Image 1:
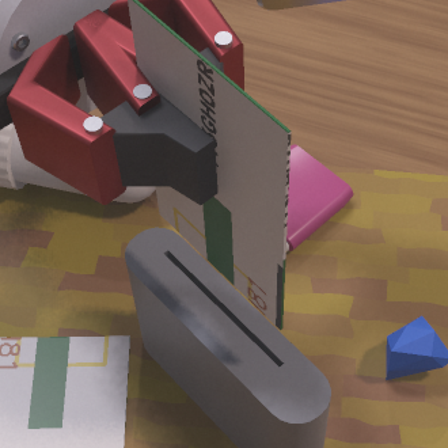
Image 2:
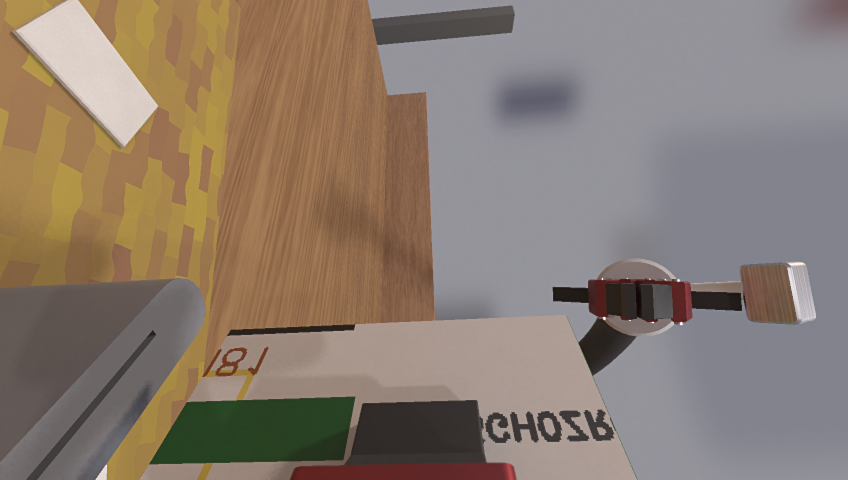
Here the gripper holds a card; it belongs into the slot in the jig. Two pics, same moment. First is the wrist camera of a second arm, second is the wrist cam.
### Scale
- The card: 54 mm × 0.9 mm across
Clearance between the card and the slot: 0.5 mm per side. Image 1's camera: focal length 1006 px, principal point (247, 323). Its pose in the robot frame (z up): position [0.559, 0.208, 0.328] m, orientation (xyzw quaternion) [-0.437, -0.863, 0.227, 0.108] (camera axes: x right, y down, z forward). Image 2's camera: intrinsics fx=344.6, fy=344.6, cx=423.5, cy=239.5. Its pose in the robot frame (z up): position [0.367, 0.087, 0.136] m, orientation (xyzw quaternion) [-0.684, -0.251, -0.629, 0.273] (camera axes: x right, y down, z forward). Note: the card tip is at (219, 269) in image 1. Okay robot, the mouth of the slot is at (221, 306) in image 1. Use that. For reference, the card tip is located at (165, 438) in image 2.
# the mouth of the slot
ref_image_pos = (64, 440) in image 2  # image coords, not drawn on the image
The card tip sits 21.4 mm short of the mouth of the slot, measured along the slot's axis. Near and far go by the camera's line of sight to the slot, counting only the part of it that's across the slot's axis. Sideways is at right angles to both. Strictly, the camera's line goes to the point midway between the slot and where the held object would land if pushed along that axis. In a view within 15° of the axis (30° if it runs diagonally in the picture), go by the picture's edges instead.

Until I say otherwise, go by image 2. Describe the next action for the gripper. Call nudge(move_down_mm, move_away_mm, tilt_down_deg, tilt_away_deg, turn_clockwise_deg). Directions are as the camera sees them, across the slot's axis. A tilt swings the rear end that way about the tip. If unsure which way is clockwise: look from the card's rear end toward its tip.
nudge(-0.1, 0.0, 0, 0, 0)

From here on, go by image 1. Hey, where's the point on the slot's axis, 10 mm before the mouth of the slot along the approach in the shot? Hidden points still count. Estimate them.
(220, 290)

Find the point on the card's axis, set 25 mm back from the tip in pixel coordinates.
(215, 220)

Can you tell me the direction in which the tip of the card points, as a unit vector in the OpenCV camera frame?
[0.01, 0.49, 0.87]

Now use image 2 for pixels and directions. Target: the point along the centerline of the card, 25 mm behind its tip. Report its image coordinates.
(288, 435)

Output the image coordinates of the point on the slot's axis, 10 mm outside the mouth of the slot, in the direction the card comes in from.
(111, 439)

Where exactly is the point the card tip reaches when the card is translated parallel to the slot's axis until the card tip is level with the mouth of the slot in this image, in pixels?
(64, 441)

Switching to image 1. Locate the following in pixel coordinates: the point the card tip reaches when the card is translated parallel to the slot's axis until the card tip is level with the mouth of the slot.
(221, 306)
